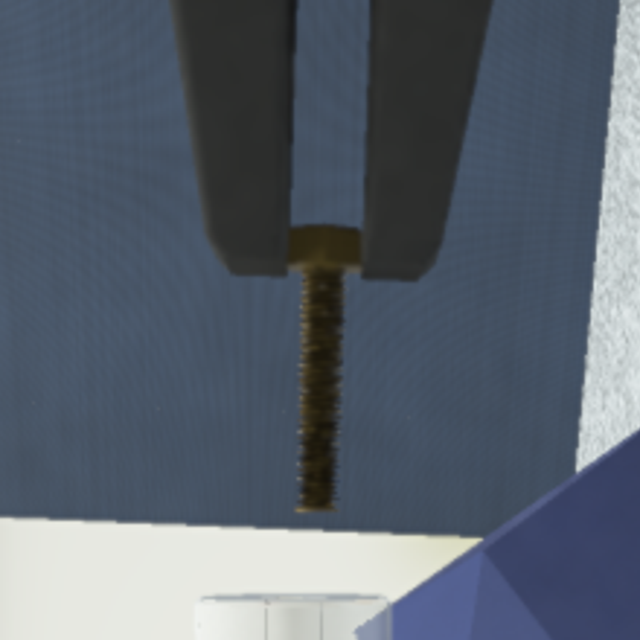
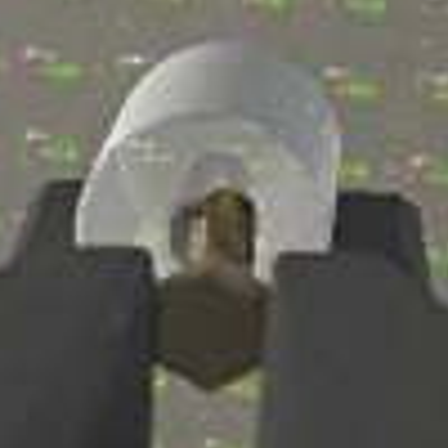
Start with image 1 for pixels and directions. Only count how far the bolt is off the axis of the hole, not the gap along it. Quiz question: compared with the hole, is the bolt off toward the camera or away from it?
Away from it

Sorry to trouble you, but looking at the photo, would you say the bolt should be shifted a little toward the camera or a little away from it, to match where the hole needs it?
toward

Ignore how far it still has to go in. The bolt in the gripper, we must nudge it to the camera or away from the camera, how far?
To the camera, 3.4 mm.

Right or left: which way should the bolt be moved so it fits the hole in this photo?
left

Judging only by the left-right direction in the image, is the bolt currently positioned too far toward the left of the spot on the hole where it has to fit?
No

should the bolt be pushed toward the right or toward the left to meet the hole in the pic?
toward the left

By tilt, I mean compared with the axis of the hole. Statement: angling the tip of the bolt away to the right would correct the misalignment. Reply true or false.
true

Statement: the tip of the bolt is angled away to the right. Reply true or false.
false
